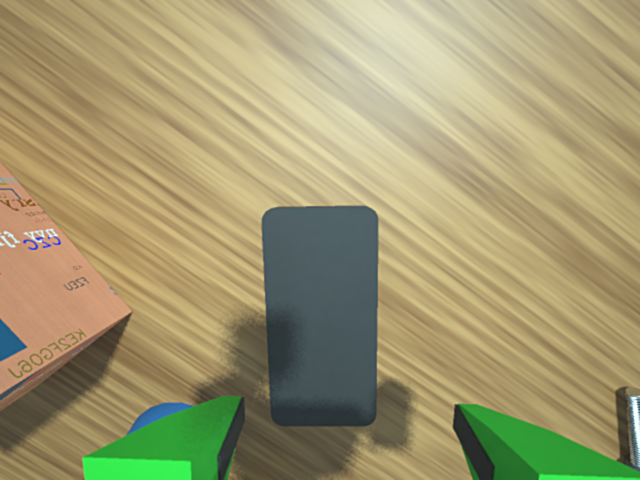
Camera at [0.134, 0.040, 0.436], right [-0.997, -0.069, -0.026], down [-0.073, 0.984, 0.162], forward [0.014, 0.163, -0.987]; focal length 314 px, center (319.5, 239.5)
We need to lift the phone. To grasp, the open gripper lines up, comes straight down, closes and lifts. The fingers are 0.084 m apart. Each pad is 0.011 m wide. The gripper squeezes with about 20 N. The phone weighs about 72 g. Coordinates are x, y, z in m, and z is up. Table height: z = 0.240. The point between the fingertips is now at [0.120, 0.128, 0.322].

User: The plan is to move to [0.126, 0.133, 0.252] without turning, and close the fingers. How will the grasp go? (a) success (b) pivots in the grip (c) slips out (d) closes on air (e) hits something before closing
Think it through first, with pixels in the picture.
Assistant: Open fingertips: [263, 337] and [398, 341]
Their height above the table: 0.012 m
Way in: clear.
Between the pads: nothing. They close 0.003 m short of it.
Answer: d
